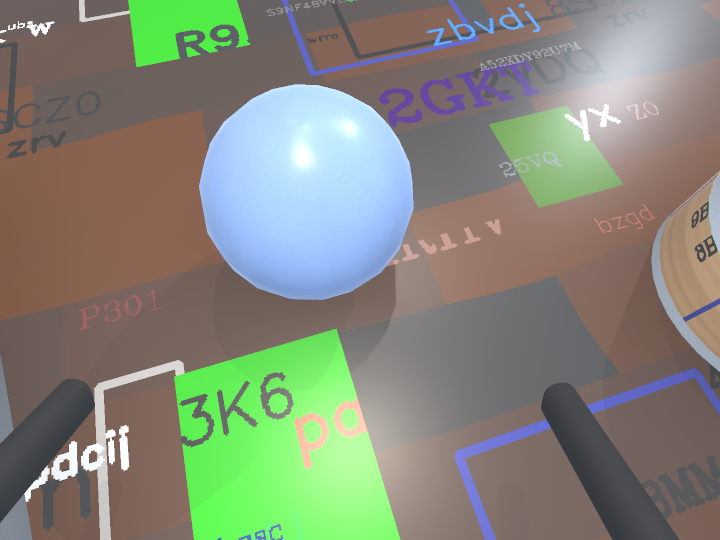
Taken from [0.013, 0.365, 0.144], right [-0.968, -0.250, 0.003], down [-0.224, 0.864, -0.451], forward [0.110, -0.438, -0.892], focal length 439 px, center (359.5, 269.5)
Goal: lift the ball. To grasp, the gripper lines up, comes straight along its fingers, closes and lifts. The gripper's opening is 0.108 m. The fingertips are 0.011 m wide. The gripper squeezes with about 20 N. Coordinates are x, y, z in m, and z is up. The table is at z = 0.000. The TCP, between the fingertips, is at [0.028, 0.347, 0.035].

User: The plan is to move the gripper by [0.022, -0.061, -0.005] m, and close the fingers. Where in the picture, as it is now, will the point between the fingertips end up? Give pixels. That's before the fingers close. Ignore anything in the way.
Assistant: [308, 191]

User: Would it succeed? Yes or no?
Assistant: Yes

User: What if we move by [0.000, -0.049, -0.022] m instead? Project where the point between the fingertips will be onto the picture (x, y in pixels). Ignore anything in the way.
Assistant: [365, 264]

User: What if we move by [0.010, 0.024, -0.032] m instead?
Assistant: [270, 491]
